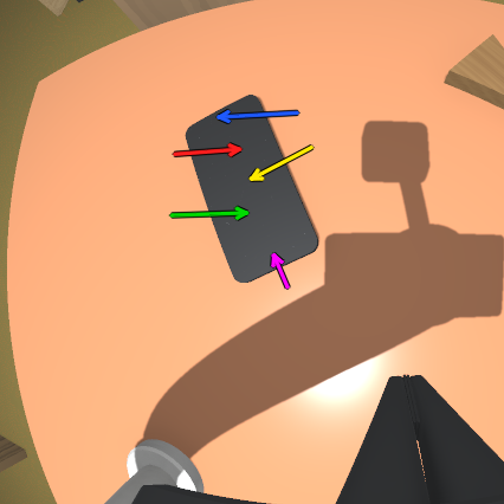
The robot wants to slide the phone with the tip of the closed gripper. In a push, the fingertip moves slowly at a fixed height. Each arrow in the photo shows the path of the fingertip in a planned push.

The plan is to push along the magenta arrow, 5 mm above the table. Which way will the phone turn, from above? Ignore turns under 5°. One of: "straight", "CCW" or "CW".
straight
